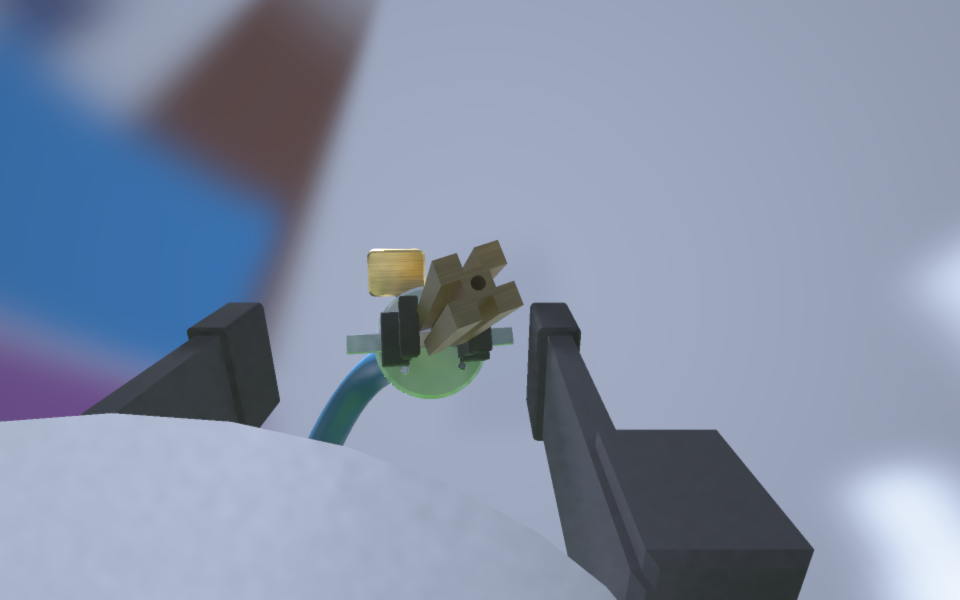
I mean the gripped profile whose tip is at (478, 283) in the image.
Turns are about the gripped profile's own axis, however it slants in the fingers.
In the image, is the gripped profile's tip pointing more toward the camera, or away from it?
toward
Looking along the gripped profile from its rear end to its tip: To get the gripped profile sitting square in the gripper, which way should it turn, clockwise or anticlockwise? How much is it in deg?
anticlockwise, 17 deg
